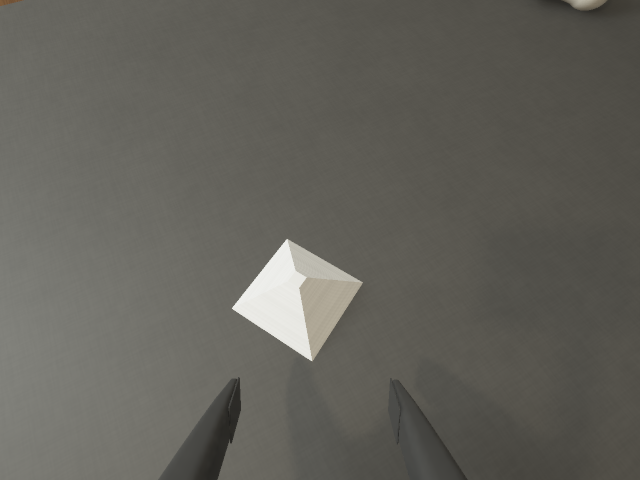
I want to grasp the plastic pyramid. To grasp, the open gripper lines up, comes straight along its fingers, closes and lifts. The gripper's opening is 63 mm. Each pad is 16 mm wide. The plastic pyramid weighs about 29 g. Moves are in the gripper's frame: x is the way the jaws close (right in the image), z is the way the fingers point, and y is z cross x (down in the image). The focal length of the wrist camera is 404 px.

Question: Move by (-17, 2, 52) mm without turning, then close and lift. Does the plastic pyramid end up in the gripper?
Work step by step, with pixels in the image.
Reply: Open fingertips: (227, 337) and (342, 338)
Their height above the table: 17 mm
Way in: clear.
Between the pads: nothing. They close 7 mm short of it.
Answer: No

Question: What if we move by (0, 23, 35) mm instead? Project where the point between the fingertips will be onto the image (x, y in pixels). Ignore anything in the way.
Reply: (314, 389)

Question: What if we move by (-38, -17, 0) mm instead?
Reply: (222, 358)

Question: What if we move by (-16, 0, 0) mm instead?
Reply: (275, 393)
